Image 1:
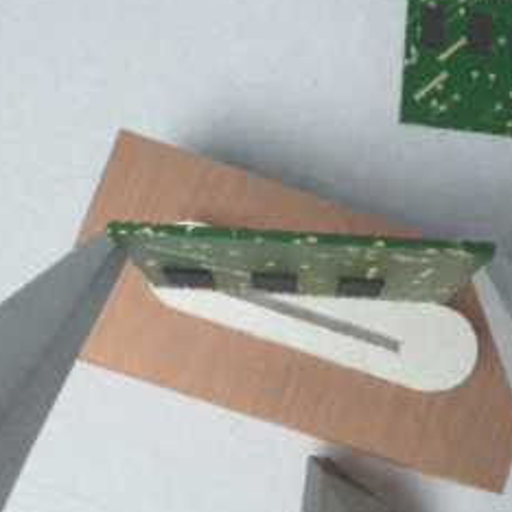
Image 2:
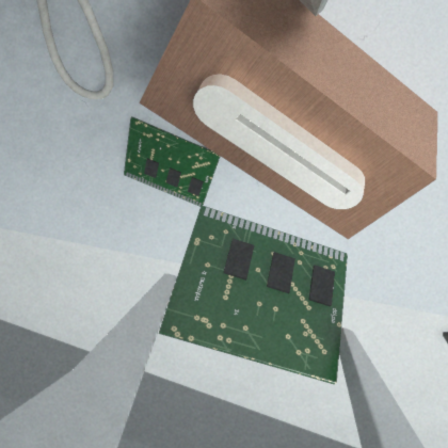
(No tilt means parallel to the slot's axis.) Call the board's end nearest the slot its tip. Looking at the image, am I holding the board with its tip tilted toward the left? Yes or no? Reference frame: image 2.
Yes
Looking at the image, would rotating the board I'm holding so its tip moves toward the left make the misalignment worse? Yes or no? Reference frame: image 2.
Yes
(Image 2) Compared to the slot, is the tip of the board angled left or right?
Left.
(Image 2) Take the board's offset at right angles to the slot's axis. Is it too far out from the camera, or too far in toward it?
Too far in toward the camera, 2.1 mm.
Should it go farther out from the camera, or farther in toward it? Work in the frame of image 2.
Farther out from the camera, 2.1 mm.
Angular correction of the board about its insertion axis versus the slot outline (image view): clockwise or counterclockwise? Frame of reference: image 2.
clockwise
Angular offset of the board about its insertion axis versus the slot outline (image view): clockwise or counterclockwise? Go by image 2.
counterclockwise
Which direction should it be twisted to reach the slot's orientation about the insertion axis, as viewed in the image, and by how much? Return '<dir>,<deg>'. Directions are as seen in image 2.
clockwise,15
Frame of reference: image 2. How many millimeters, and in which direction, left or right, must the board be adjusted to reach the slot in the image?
0.9 mm, left
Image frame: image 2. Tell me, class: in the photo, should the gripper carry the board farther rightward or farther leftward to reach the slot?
It should carry it farther leftward.
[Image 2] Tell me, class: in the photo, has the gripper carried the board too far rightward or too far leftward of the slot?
It has carried it too far rightward.
